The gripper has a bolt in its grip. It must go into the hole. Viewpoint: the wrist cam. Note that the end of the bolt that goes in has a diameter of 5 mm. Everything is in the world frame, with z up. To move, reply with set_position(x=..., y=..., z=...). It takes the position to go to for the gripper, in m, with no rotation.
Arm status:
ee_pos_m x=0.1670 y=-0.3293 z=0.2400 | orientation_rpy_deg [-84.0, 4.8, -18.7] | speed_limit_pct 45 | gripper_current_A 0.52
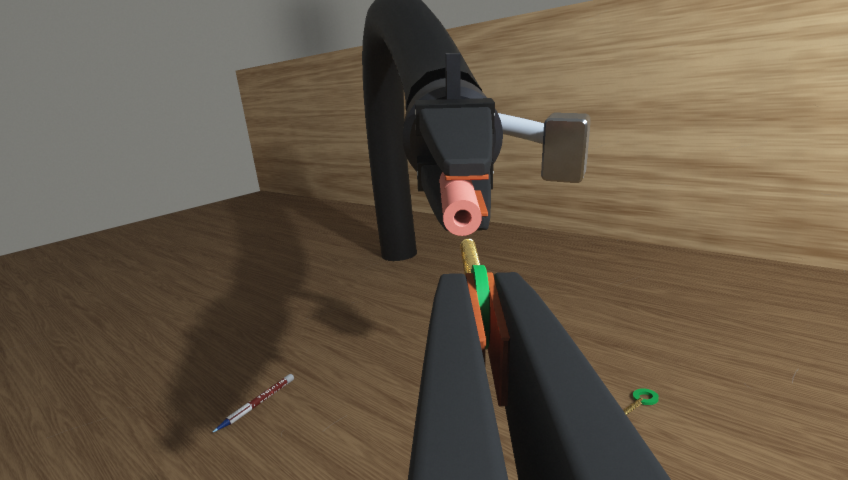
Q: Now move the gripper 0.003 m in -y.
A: set_position(x=0.1670, y=-0.3323, z=0.2400)
